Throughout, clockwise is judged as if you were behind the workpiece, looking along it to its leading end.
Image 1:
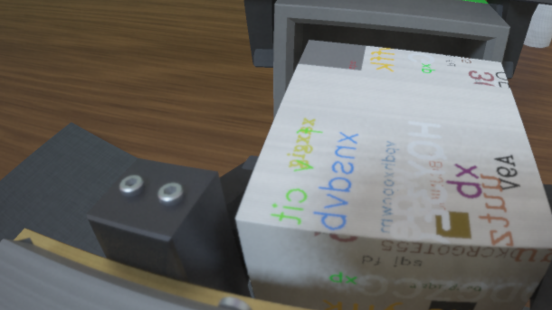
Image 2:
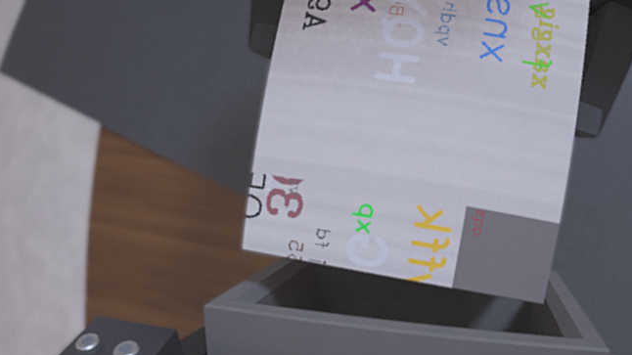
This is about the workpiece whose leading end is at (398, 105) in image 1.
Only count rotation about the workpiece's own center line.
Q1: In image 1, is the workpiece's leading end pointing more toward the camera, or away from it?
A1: Away
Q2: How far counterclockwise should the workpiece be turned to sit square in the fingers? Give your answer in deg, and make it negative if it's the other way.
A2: 5
